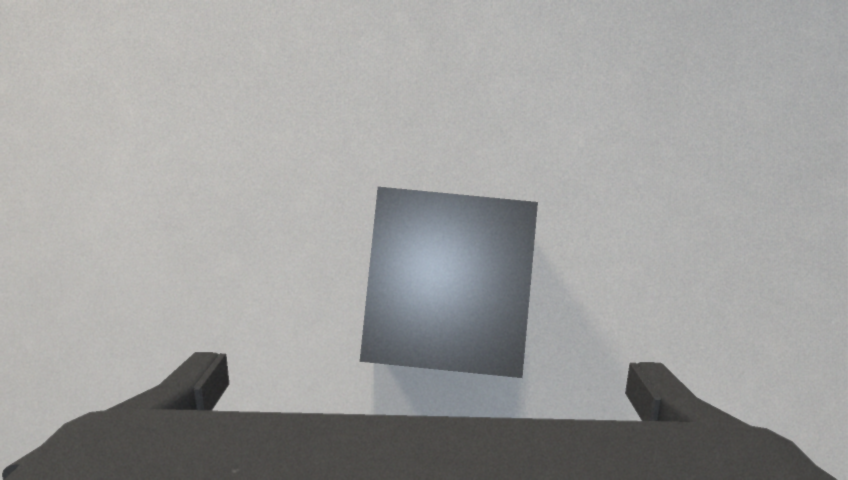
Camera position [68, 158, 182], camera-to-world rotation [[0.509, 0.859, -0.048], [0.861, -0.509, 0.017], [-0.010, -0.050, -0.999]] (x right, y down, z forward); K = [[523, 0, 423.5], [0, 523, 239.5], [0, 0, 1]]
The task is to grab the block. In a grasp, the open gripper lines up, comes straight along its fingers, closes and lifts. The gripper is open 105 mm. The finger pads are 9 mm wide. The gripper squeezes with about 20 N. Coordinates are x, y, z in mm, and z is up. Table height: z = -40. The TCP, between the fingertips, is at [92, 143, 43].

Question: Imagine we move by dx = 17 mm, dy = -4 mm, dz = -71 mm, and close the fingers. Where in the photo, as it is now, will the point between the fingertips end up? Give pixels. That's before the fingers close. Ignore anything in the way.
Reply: [439, 378]

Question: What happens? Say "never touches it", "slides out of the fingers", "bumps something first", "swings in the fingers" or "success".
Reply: never touches it

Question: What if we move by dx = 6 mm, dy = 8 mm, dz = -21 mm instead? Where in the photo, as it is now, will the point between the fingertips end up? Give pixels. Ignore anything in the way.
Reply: [458, 363]

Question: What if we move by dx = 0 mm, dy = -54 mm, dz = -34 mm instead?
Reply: [285, 436]
